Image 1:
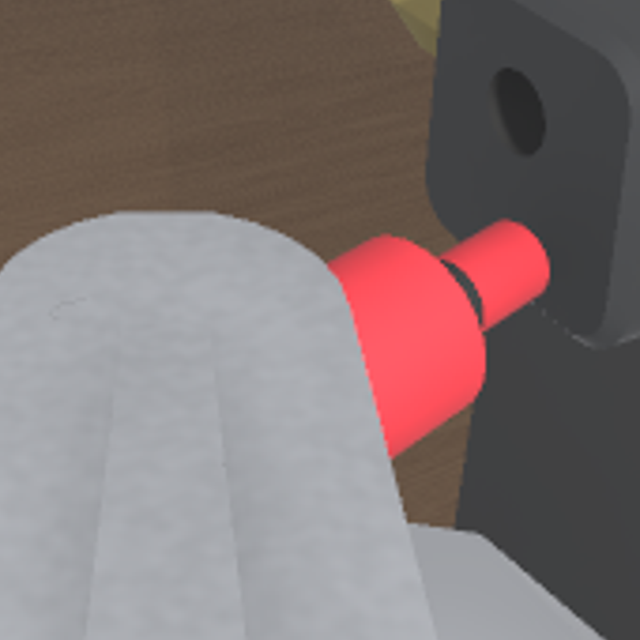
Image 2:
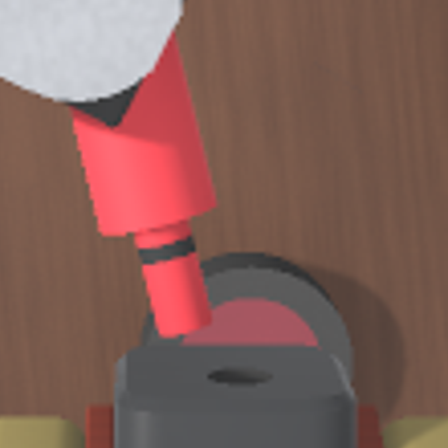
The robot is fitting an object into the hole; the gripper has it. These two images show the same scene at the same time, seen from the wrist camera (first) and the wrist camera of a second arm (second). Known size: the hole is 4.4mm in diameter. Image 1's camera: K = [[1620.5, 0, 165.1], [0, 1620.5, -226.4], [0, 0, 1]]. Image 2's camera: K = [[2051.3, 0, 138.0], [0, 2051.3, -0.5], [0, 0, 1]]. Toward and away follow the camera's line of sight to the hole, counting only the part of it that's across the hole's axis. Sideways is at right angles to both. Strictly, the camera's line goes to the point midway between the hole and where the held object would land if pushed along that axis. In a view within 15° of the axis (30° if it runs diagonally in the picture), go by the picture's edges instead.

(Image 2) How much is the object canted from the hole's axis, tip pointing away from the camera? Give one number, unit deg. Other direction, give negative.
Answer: -1

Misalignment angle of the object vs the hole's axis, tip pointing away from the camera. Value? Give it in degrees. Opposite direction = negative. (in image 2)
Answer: -1

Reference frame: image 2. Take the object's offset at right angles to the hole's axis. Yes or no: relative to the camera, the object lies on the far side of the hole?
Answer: Yes

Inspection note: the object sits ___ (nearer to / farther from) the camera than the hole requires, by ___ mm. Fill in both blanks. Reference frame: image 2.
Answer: Farther from, 5.6 mm

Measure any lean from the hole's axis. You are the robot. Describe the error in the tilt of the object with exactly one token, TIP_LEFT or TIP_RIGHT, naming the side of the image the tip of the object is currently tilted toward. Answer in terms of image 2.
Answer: TIP_RIGHT

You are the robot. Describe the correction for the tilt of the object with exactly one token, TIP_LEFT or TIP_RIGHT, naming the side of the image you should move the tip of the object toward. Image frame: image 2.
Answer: TIP_LEFT

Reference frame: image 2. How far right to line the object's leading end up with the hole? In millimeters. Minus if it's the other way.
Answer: 3.6

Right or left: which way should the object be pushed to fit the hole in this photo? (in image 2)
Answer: It should be pushed to the right.

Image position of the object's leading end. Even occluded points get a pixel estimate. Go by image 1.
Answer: [517, 257]

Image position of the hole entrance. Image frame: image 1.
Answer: [515, 112]

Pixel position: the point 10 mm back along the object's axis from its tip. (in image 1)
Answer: [380, 343]

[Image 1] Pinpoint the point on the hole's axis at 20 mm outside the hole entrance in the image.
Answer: [159, 200]

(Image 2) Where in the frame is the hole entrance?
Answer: [240, 376]

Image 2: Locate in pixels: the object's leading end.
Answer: [186, 327]

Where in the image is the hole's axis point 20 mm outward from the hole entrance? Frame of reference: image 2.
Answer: [241, 75]

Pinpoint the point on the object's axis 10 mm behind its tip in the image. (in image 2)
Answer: [151, 187]

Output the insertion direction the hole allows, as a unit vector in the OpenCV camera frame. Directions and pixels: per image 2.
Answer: [0.00, 1.00, 0.06]

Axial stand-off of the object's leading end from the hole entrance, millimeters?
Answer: 2.0 mm

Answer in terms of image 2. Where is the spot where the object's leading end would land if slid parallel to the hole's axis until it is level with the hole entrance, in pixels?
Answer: [186, 356]

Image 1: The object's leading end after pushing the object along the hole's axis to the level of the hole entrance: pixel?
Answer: [549, 248]

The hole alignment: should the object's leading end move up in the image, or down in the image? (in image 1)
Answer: up
